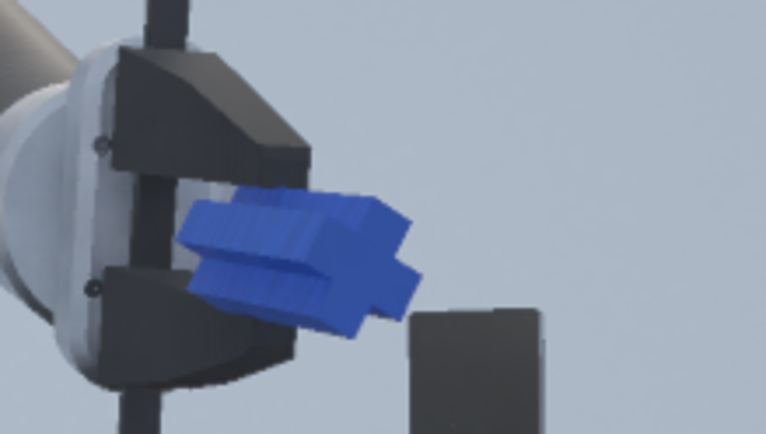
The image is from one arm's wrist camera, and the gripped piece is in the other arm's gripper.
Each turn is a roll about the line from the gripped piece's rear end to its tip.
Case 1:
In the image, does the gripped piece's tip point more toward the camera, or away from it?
Toward

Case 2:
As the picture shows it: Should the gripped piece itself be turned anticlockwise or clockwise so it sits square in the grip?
Anticlockwise
